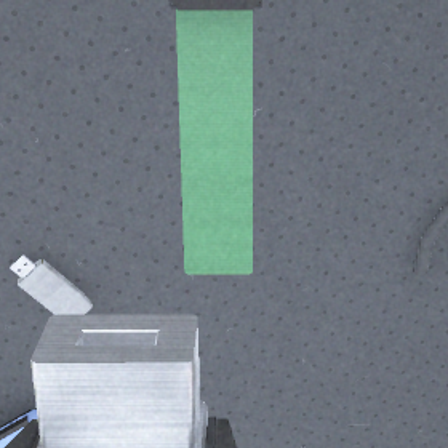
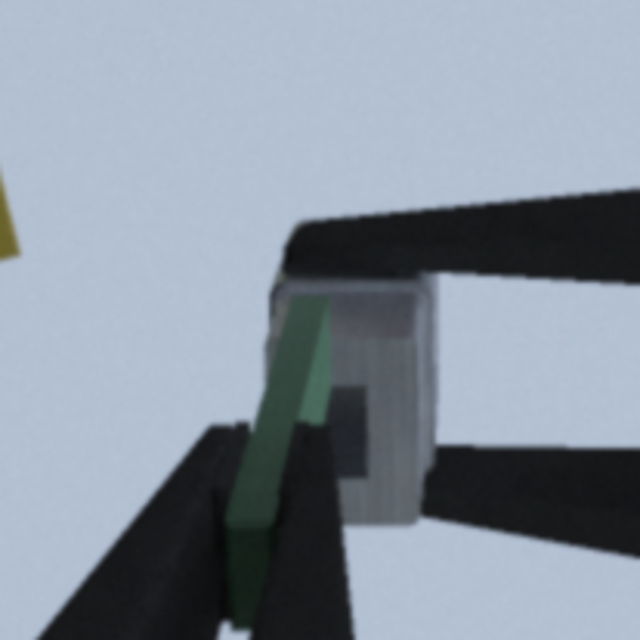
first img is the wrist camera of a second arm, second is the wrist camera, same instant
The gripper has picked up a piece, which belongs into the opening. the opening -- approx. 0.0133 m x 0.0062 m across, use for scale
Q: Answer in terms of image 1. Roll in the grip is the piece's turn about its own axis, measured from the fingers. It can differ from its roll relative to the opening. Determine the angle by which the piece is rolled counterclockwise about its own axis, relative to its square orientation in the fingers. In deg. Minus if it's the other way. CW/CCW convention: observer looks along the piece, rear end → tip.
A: 0
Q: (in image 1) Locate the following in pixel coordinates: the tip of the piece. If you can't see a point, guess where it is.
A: [218, 271]
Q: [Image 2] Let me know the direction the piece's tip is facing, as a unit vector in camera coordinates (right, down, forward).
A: [-0.02, -0.36, 0.93]
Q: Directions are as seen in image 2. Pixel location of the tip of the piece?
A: [312, 338]
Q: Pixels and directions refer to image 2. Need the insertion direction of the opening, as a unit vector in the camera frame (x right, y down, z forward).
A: [-0.02, -0.36, 0.93]
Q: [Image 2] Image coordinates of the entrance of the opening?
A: [343, 434]
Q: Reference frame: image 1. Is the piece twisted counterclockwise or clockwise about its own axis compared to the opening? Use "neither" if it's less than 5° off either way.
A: neither
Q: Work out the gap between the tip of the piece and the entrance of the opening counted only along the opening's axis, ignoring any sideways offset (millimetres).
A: 11.5 mm
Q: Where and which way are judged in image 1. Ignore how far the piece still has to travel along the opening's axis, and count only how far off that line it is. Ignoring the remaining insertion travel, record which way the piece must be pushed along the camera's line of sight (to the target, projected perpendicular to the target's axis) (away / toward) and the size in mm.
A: Toward, 1.0 mm
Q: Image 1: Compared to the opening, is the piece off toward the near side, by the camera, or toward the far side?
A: Toward the far side, 1.0 mm.
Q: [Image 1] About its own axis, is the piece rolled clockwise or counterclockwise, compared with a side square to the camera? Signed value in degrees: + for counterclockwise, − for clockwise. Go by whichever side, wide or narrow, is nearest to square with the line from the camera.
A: -1
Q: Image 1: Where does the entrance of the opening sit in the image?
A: [118, 337]
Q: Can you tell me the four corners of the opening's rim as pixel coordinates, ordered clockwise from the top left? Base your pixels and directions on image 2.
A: [318, 388], [364, 388], [367, 479], [321, 479]
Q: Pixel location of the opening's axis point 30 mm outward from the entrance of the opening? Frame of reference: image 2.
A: [324, 533]
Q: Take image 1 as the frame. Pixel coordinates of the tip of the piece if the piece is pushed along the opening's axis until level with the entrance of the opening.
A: [219, 331]
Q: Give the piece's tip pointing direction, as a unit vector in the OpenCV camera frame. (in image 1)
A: [0.00, 0.89, 0.46]
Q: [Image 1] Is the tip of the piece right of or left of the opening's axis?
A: right
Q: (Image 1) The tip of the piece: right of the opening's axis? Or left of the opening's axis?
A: right
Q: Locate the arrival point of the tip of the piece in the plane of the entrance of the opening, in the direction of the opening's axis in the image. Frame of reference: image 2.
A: [320, 307]
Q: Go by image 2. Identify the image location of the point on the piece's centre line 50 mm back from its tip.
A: [268, 513]
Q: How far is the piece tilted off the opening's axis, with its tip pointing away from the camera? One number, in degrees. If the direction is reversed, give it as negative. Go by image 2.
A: 0
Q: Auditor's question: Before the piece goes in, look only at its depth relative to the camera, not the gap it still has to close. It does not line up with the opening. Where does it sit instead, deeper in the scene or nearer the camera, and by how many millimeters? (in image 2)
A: Nearer the camera, 17.0 mm
